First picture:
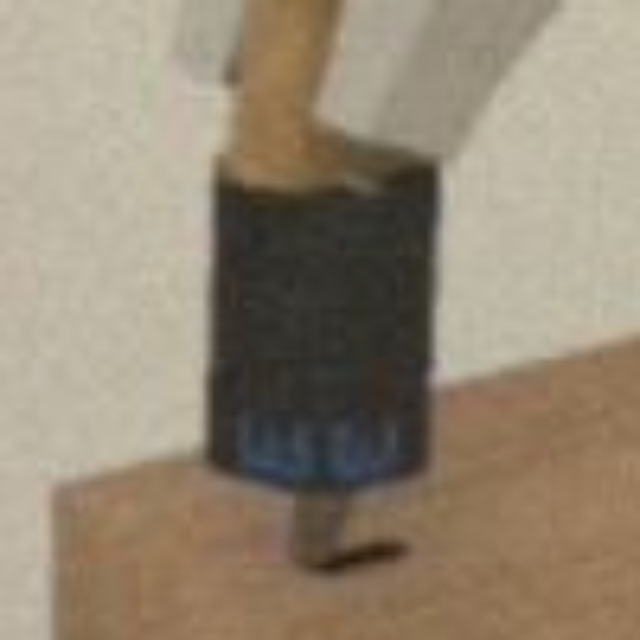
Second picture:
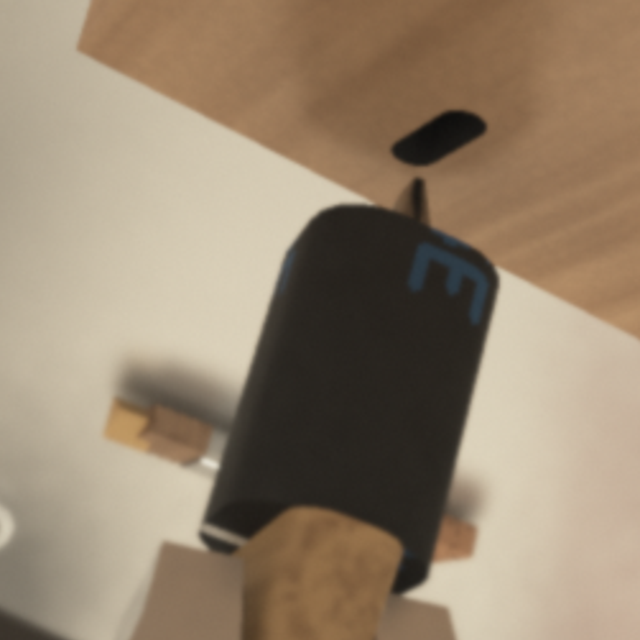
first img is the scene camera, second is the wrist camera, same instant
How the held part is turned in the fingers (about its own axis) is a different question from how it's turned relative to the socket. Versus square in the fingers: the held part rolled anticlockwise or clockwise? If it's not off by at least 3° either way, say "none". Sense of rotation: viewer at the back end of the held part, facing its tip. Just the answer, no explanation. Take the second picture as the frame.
none
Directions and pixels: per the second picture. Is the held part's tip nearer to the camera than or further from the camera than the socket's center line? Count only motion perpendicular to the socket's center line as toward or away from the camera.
Further
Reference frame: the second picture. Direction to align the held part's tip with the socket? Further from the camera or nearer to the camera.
Nearer
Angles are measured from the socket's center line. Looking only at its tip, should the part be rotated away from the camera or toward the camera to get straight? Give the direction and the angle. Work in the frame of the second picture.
Toward the camera, 7°
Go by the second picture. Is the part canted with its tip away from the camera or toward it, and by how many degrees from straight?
Tip away from the camera, 7°
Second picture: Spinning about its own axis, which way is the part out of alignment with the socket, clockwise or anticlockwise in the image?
It's out anticlockwise.
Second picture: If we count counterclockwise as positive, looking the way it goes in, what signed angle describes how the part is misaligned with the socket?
11°
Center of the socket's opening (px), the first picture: [354, 558]
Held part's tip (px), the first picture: [312, 564]
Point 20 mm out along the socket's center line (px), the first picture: [359, 318]
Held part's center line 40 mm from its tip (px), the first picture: [332, 54]
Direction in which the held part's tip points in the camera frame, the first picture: [-0.03, 0.95, 0.31]
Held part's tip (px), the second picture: [412, 189]
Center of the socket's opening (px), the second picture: [437, 139]
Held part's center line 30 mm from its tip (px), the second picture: [315, 537]
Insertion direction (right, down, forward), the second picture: [0.24, -0.95, 0.22]
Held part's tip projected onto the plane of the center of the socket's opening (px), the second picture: [415, 173]
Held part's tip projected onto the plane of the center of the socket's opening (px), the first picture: [312, 581]
